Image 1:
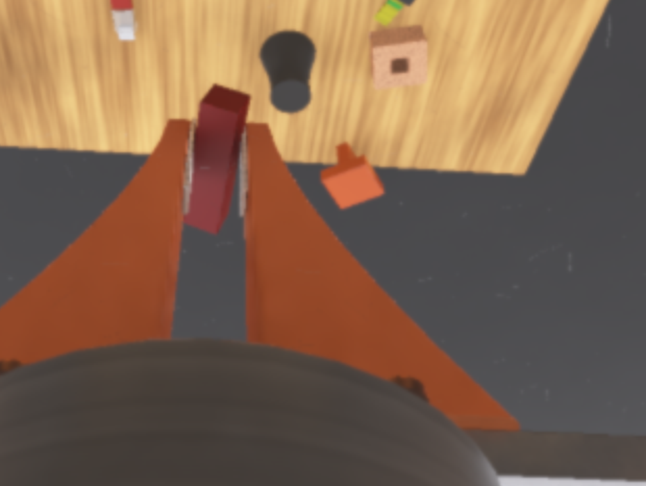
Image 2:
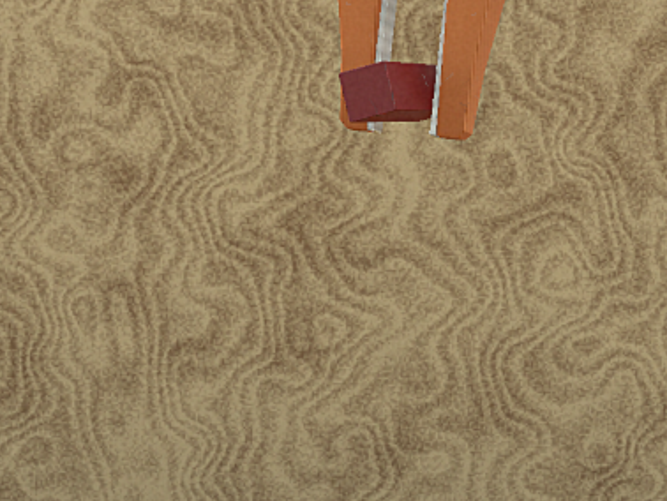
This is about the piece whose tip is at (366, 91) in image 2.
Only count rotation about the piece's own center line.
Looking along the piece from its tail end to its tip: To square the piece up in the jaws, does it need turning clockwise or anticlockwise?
Anticlockwise

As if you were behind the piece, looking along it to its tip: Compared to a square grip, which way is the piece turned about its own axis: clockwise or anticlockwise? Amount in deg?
19° clockwise

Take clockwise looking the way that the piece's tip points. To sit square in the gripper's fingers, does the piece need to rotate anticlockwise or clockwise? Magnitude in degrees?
19° anticlockwise

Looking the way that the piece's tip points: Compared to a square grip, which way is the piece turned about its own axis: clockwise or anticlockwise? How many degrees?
19° clockwise
